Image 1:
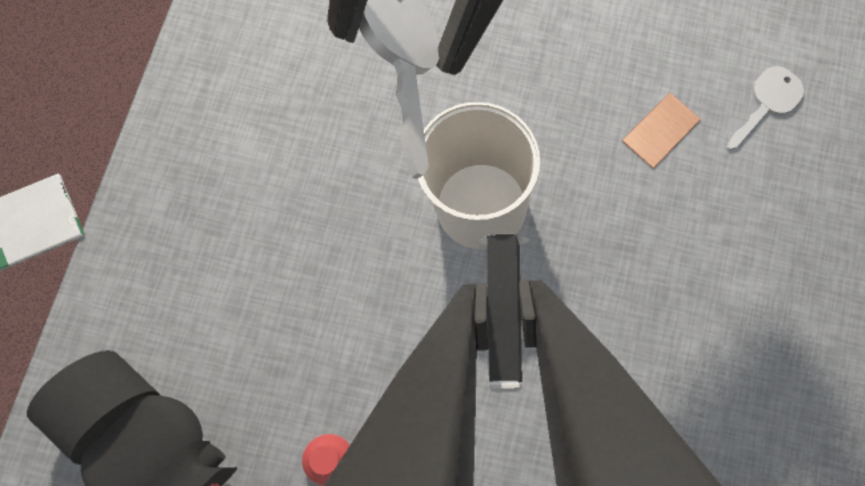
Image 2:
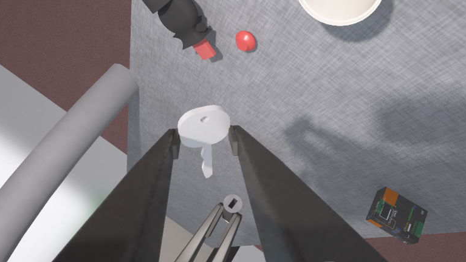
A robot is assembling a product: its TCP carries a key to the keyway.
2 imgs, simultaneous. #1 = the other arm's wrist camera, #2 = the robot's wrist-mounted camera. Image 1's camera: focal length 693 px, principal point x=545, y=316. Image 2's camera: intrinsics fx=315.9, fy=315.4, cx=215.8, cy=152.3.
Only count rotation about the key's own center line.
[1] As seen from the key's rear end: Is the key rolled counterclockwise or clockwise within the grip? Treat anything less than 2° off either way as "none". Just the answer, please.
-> counterclockwise
